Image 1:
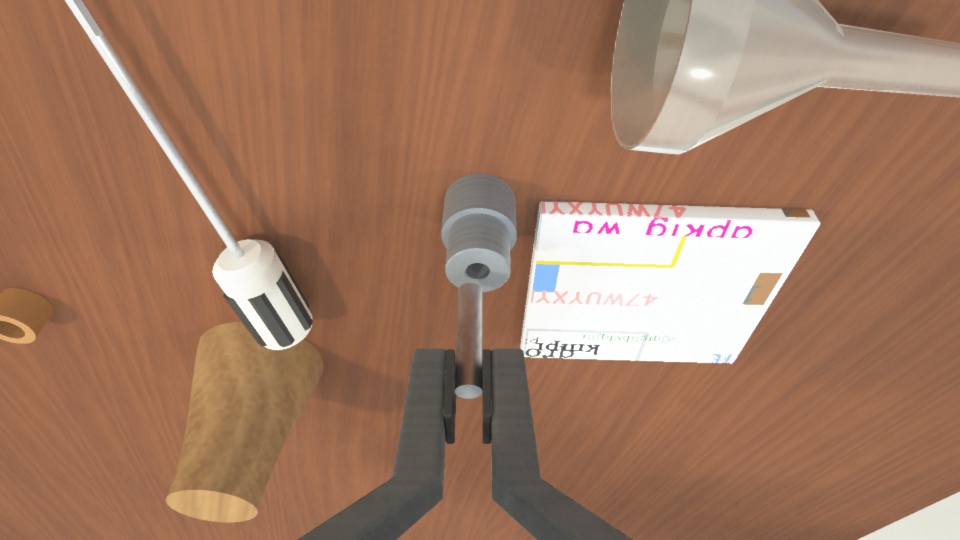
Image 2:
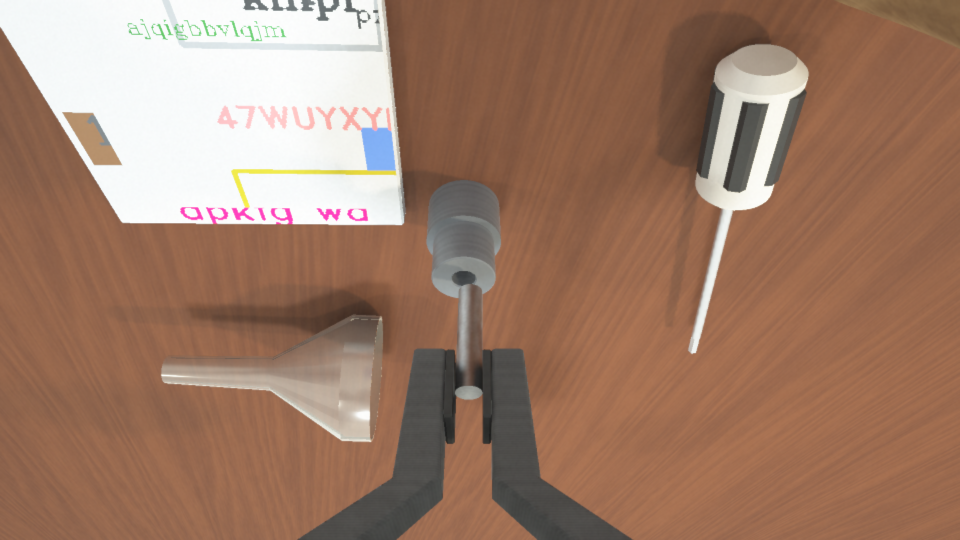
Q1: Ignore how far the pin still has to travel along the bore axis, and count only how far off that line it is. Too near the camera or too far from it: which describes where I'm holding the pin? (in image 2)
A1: Too near the camera.
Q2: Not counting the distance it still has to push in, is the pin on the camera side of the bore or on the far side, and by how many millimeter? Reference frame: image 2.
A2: On the camera side, 1.4 mm.
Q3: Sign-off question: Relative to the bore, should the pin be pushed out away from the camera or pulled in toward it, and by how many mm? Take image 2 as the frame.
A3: Out away from the camera, 1.4 mm
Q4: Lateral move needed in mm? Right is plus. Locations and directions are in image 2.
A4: -1.9 mm
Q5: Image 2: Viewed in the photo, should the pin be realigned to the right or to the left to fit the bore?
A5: Left
